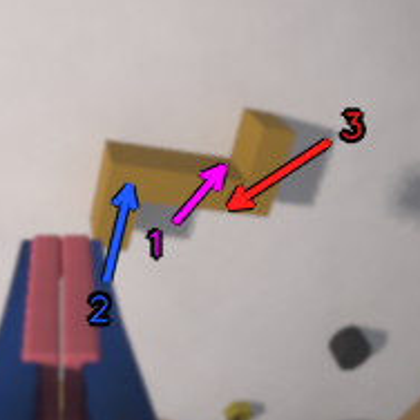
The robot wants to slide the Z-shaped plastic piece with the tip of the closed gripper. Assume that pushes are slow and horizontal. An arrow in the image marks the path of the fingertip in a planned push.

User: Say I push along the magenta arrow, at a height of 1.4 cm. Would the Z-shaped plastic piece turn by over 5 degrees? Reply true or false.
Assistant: true
